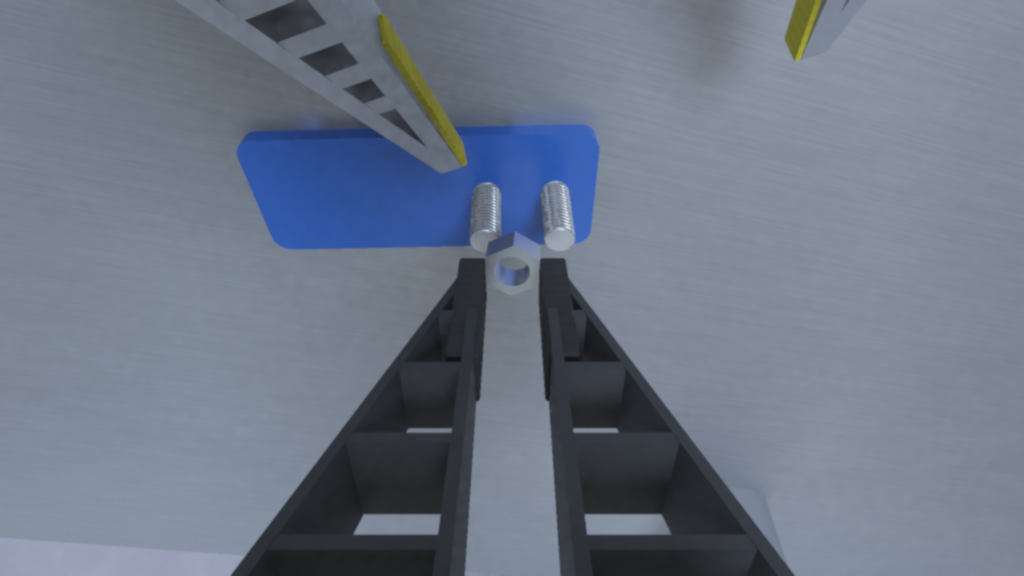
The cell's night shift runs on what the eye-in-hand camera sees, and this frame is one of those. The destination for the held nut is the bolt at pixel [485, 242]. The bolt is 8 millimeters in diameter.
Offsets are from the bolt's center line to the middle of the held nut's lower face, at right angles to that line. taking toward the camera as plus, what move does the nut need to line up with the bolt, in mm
-0.9 mm
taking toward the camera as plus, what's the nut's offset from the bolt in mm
+0.9 mm
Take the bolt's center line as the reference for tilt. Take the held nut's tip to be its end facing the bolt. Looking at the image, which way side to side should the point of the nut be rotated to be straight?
Left
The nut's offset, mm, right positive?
7.3 mm
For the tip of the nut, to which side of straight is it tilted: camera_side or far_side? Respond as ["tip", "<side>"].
["tip", "far_side"]
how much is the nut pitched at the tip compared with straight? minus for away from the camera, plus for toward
-7.7°
